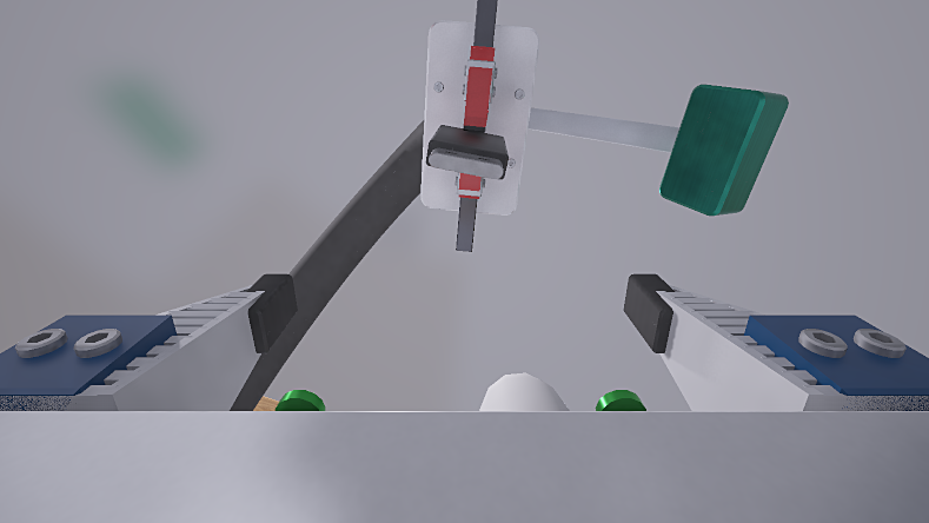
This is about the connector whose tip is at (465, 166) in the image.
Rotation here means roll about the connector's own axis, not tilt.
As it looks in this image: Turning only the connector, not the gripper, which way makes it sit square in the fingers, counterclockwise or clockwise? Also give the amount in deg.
6° counterclockwise
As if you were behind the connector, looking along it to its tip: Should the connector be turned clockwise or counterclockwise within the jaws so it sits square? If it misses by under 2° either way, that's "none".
Clockwise
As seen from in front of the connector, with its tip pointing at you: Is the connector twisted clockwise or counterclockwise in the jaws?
Clockwise
